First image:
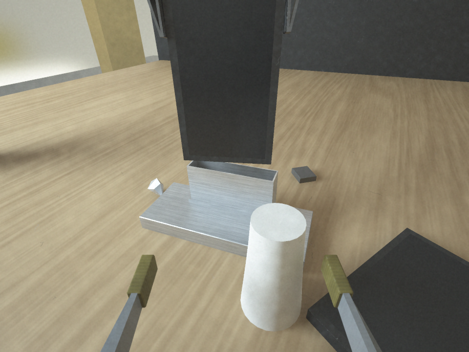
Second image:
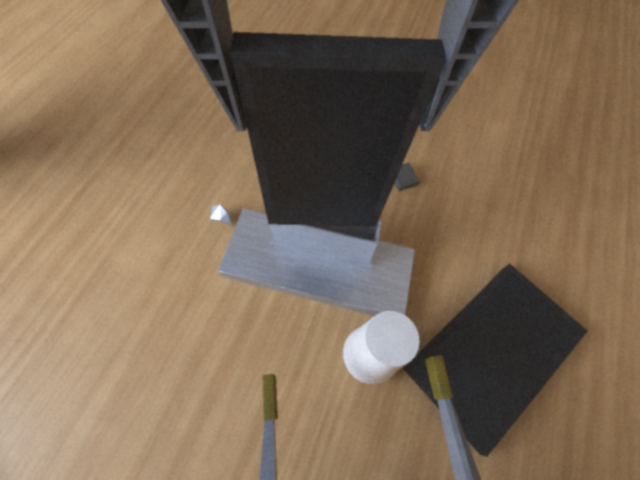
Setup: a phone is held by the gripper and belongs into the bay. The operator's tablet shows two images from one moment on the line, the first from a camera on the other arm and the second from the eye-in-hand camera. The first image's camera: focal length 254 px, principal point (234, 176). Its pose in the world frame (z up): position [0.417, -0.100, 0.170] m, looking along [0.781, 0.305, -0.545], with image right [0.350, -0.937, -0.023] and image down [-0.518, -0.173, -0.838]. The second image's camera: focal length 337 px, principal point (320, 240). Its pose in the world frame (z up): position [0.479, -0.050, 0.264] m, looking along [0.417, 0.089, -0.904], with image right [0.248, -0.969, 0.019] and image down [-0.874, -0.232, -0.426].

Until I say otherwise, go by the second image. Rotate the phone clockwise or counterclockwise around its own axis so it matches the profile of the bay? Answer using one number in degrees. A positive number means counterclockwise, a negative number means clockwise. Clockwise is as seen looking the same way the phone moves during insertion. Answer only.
-14

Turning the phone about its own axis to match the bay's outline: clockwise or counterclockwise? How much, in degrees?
clockwise, 14°
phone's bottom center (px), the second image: (322, 218)
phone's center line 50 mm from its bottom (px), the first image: (226, 98)
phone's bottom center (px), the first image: (227, 159)
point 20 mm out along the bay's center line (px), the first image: (230, 147)
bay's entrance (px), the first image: (231, 168)
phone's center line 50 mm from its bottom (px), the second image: (326, 174)
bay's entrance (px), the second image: (325, 219)

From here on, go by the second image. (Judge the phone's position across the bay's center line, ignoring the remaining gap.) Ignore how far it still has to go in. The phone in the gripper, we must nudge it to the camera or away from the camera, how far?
Away from the camera, 6.4 mm.
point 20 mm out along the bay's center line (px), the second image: (325, 204)
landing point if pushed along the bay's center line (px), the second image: (322, 227)
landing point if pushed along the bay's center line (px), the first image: (228, 172)
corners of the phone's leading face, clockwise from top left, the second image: (269, 210), (375, 212), (376, 226), (268, 224)

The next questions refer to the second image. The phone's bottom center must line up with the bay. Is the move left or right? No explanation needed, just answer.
right

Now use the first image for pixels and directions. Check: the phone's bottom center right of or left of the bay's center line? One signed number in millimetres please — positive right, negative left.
-2.9

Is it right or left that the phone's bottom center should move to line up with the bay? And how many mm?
right, 2.9 mm
